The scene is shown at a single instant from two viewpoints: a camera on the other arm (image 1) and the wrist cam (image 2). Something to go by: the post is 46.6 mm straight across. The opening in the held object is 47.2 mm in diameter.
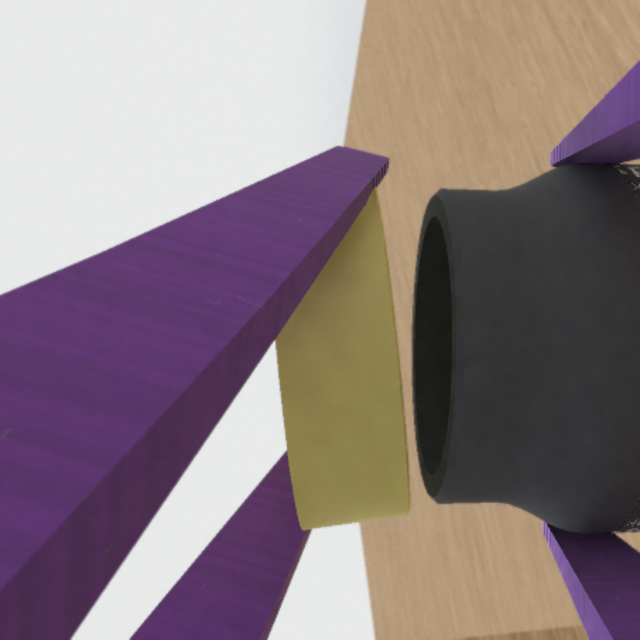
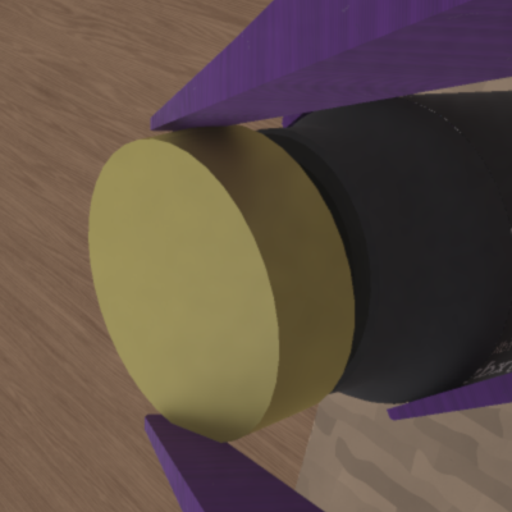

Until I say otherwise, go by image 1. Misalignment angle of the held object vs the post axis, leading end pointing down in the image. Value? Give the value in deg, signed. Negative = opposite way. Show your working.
Leading end at (389, 343)
10 mm back along its center line: (321, 351)
If it were straight, that would be at (321, 343)
The difference has a component of 8.2 px down in the image
At about 6.85 px/mm, that's 8.2 / 6.85 = 1.2 mm
Its back end leans asin(1.2 / 10) = 7° that way, so its leading end points up in the image
=> -7

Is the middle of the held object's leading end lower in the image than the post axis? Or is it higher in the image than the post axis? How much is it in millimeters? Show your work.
Leading end at (389, 343), post at (430, 343)
Gap along the axis ≈ 6.2 mm
Pushed straight on, it lands at (430, 343)
Its miss has a component of 0.1 px up in the image
Scale that way ≈ 6.72 px/mm
Offset = 0.1 / 6.72 = 0.0 mm
=> 0.0 mm

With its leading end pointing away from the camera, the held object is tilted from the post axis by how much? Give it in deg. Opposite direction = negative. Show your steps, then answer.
If it were straight, the held object would be seen about 84° from end-on
It's seen about 88° from end-on
Its back end leans 88 - 84 = 4° farther from the camera, so its leading end points closer to the camera
=> -4

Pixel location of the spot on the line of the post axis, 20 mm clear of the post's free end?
(295, 343)

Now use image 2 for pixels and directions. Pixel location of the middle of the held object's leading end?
(242, 267)

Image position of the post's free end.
(270, 263)

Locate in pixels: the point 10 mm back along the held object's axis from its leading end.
(195, 283)

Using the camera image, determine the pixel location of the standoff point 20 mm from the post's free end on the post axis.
(175, 277)

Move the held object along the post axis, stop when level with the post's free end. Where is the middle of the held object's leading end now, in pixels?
(270, 263)

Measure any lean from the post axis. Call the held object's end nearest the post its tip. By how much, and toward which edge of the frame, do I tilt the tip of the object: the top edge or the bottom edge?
8° toward the bottom edge

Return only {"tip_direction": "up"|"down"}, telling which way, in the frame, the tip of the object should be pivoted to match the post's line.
{"tip_direction": "down"}
